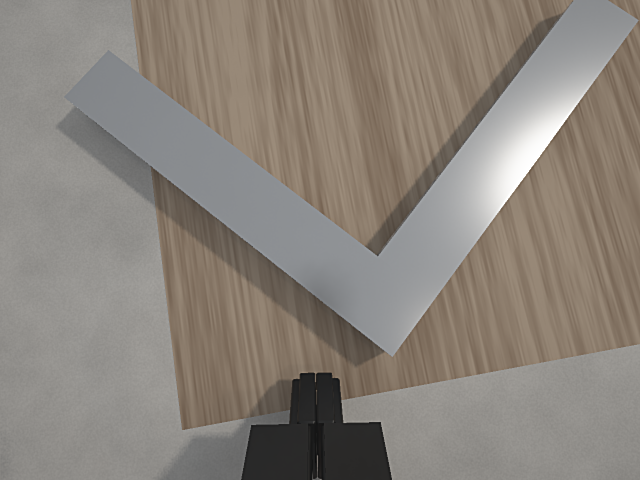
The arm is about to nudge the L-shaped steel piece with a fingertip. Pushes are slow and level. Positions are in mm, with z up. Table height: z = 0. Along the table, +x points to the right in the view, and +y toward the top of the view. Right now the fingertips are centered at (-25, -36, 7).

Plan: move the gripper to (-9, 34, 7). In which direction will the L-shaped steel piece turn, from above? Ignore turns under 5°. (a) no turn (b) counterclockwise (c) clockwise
a

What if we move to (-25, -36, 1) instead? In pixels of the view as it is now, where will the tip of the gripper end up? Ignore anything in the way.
(316, 395)
